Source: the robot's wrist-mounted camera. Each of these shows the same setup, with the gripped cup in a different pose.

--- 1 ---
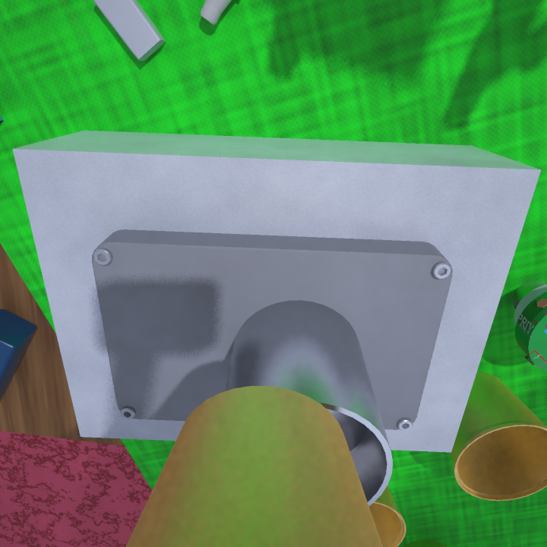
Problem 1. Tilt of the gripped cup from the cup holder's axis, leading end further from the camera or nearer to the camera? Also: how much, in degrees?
0 deg
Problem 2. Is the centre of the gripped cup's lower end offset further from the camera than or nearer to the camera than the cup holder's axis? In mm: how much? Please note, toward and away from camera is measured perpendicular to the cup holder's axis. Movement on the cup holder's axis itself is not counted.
14.0 mm nearer
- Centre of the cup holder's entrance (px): (301, 470)
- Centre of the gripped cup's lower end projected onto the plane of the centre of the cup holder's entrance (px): (263, 436)
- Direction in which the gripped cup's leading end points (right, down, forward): [0.02, -0.43, 0.90]
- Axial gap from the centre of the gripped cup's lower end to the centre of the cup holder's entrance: 4.9 mm

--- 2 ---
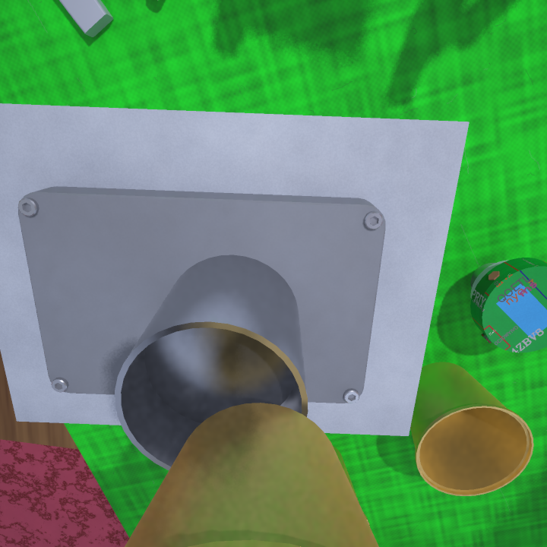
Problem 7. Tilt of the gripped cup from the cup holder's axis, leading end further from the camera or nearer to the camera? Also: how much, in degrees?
8 deg further
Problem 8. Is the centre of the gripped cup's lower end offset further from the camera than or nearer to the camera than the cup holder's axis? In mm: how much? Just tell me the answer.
17.2 mm further
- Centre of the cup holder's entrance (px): (211, 408)
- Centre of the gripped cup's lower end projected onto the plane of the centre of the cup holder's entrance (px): (259, 460)
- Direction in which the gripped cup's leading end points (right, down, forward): [0.00, -0.21, 0.98]
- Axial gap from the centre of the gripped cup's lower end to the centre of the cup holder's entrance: 5.9 mm

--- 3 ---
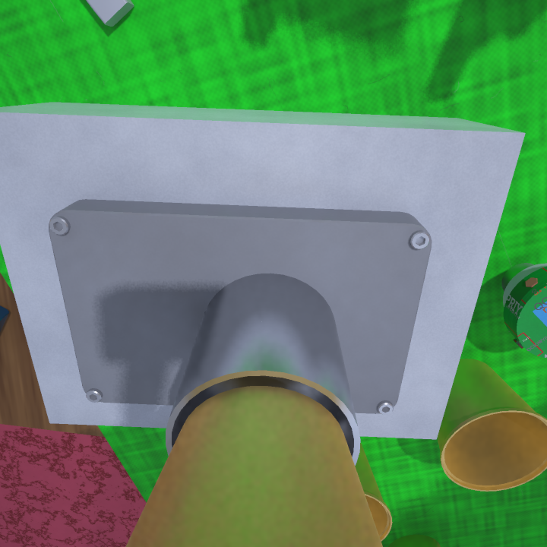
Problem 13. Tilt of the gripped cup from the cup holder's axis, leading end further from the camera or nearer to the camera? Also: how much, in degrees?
0 deg
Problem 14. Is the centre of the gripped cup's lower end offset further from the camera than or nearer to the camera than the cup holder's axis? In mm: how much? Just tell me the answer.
0.0 mm
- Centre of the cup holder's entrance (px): (262, 447)
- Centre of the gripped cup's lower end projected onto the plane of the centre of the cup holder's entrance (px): (262, 447)
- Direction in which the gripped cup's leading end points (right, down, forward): [0.02, -0.43, 0.90]
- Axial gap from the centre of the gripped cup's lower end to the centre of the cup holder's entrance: 0.9 mm
